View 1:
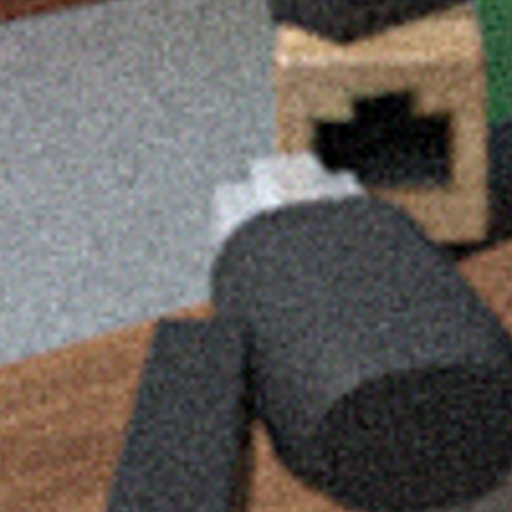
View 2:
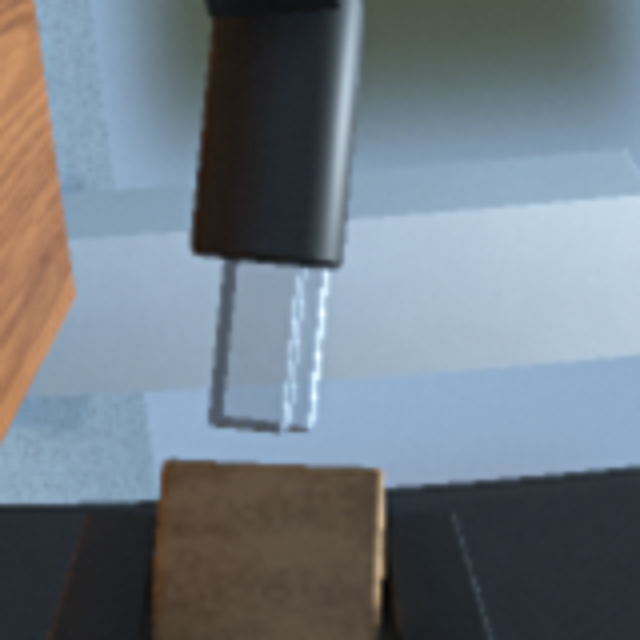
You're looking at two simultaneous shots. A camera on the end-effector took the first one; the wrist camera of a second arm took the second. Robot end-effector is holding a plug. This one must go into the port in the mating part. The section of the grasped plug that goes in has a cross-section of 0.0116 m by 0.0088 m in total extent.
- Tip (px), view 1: (283, 215)
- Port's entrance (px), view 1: (382, 152)
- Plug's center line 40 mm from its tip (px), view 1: (403, 411)
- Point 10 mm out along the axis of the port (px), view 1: (383, 196)
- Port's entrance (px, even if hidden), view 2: (279, 476)
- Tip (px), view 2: (251, 424)
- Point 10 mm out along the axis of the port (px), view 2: (284, 362)
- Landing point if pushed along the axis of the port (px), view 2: (247, 486)
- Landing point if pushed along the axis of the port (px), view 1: (287, 190)

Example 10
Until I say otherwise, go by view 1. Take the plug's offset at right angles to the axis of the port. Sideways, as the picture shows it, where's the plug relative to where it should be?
Too far left

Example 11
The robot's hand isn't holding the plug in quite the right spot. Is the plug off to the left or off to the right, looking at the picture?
It's off to the left.

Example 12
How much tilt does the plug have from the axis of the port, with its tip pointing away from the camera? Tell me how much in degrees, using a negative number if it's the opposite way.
5

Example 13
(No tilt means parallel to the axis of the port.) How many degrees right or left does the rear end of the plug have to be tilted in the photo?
14° left.

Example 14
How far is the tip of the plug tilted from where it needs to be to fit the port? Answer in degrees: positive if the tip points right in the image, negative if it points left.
-14°

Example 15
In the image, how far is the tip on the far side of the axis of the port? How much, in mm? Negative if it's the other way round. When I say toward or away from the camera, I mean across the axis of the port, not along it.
4

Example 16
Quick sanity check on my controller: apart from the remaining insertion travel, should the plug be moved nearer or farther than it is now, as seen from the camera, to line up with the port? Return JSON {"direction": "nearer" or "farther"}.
{"direction": "nearer"}

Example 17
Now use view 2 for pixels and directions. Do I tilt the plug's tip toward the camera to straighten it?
Yes.
